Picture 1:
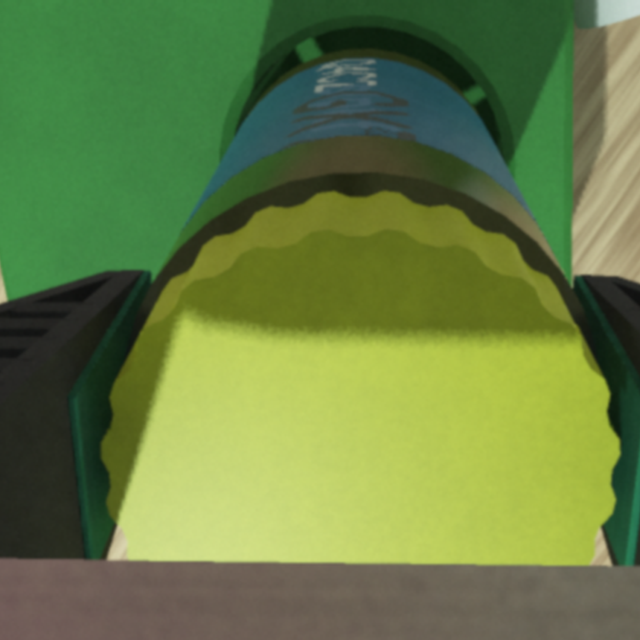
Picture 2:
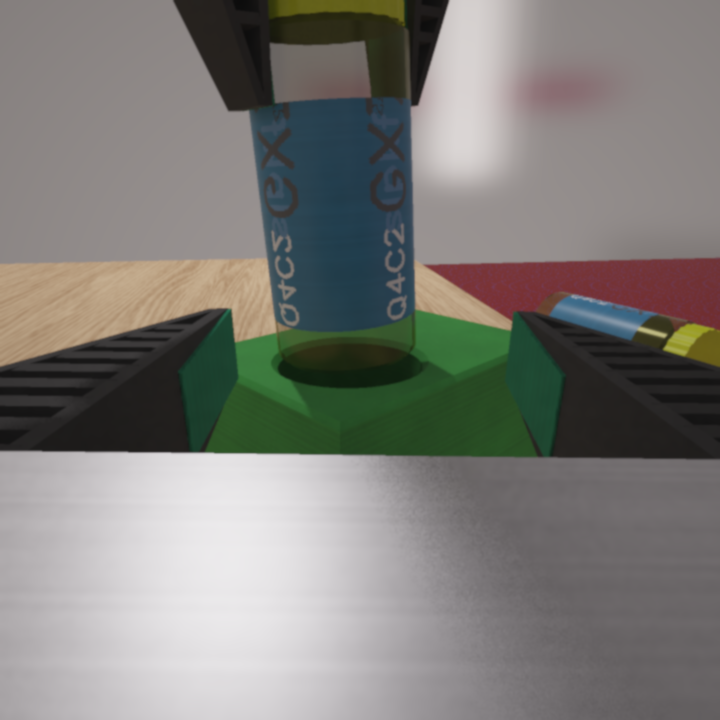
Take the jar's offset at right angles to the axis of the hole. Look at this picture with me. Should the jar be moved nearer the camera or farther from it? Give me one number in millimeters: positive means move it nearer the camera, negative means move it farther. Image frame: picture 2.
+1.4 mm

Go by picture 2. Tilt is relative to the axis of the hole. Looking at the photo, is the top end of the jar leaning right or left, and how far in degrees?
Left, 3°

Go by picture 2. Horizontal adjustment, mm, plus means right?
0.8 mm

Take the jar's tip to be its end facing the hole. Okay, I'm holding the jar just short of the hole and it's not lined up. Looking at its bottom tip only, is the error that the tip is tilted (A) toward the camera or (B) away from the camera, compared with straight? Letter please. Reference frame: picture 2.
B

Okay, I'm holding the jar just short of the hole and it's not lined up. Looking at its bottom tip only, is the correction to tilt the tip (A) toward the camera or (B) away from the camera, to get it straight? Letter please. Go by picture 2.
A

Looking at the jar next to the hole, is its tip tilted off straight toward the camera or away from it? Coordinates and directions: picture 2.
Its tip is tilted off away from the camera.
